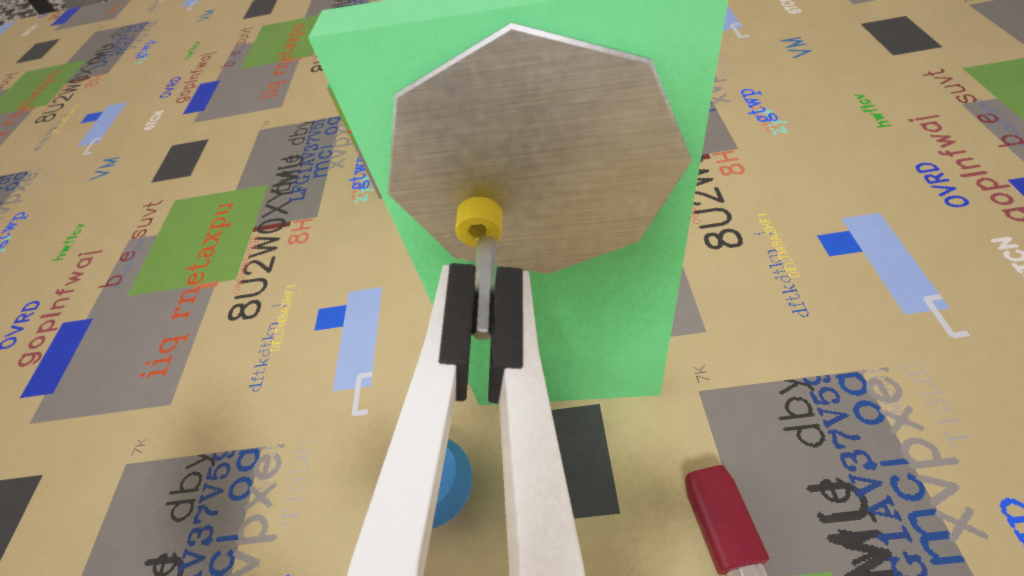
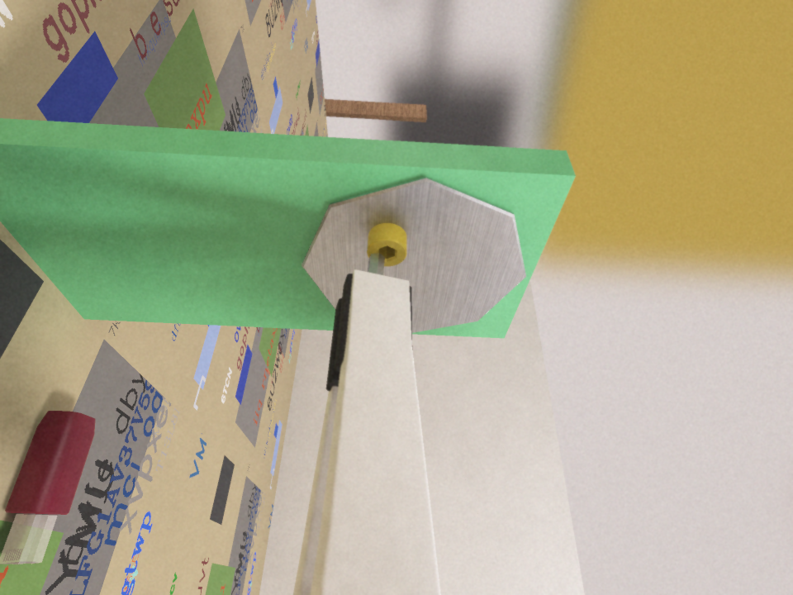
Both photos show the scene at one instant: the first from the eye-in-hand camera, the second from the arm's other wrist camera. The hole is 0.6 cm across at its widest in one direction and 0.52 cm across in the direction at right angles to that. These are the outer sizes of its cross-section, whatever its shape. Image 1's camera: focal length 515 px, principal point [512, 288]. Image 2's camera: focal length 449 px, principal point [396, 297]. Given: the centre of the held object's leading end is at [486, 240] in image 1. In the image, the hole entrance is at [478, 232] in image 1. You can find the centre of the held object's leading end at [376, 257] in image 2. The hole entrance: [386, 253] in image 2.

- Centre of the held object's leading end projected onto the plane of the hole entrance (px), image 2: [377, 257]
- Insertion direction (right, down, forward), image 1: [0.01, -0.79, 0.61]
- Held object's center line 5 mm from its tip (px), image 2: [375, 269]
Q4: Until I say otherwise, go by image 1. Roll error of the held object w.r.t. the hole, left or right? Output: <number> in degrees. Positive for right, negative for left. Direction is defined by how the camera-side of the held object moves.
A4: 14.2
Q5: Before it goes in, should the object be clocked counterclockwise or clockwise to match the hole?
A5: counterclockwise
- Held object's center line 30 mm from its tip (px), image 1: [482, 334]
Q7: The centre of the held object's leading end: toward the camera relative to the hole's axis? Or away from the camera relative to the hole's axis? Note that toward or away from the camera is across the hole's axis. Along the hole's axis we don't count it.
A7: Away
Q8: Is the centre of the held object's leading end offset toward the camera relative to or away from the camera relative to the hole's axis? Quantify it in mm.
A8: Away, 3 mm
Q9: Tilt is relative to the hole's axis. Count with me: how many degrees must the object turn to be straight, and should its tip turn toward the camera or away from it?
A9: 1.9 degrees, away from the camera.
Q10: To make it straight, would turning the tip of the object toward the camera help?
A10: No
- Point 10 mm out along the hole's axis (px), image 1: [476, 260]
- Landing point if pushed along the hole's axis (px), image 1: [486, 239]
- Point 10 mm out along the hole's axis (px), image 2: [385, 278]
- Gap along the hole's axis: 0 mm
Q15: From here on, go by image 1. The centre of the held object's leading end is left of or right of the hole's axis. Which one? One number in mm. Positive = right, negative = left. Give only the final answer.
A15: 2
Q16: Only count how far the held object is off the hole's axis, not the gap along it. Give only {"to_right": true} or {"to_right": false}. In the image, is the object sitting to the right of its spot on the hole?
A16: {"to_right": true}
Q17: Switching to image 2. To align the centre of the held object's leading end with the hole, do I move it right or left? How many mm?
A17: Right, 3 mm
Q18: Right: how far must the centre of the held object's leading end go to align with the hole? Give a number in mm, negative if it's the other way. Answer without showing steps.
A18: 3
